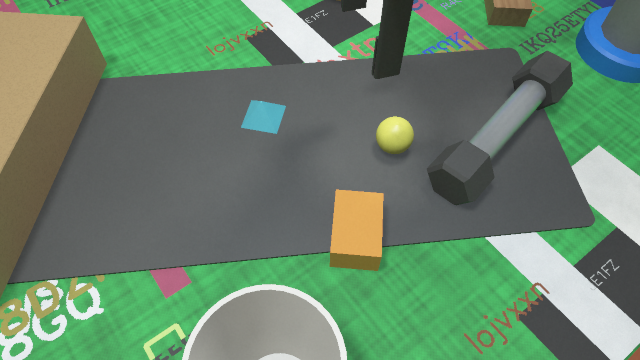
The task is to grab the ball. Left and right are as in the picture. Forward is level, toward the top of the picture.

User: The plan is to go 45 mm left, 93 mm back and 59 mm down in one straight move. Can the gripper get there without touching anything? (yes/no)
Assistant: yes
